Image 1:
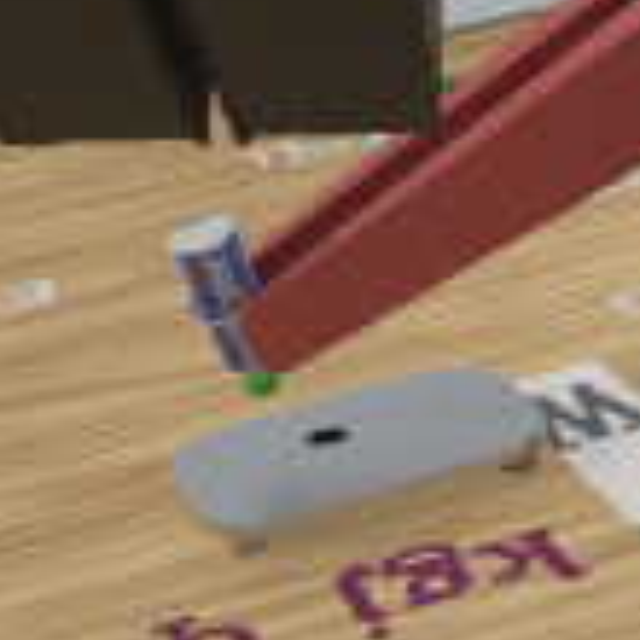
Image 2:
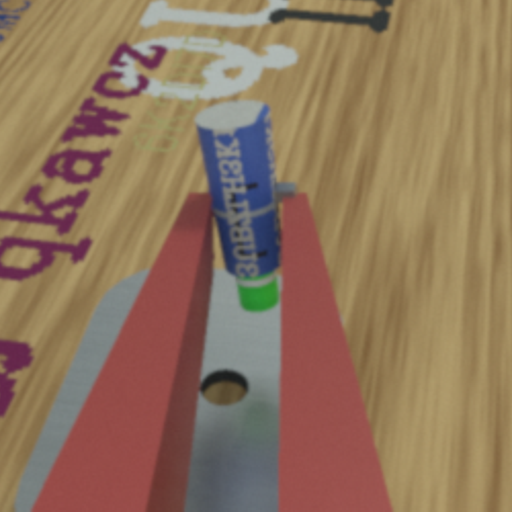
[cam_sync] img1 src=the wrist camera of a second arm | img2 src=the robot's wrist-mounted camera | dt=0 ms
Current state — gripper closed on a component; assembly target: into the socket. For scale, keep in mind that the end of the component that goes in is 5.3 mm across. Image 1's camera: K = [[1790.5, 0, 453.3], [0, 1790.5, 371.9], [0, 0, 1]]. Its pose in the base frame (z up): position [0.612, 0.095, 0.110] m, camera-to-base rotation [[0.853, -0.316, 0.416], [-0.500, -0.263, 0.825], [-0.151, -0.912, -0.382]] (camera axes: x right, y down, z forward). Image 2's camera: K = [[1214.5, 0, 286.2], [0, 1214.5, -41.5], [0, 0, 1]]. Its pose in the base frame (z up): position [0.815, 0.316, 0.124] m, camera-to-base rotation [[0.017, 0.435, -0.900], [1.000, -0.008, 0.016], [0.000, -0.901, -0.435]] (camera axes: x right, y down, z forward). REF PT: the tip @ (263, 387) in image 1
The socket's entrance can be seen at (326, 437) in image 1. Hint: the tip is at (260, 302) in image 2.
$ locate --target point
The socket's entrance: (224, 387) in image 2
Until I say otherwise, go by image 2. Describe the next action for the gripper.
Swing the component's rear end 7° right and 12° towards the camera, pivoting on its tip. Move the component 5 mm left and 6 mm towards the camera. Then push it straight in.
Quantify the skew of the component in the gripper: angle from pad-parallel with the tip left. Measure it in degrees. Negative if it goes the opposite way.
-7
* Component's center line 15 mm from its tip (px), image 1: (227, 300)
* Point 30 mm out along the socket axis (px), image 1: (287, 237)
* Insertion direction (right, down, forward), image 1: [0.15, 0.91, 0.38]
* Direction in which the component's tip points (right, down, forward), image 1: [0.26, 0.79, 0.56]
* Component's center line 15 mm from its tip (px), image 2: (244, 195)
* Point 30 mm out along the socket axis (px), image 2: (218, 194)
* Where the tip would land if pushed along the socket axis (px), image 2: (260, 352)
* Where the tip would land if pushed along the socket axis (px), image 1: (274, 441)
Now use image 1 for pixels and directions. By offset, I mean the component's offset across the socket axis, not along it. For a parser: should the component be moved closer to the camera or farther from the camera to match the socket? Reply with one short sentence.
It should be moved closer to the camera.
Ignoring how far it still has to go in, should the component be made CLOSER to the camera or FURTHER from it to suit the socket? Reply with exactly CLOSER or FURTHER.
CLOSER
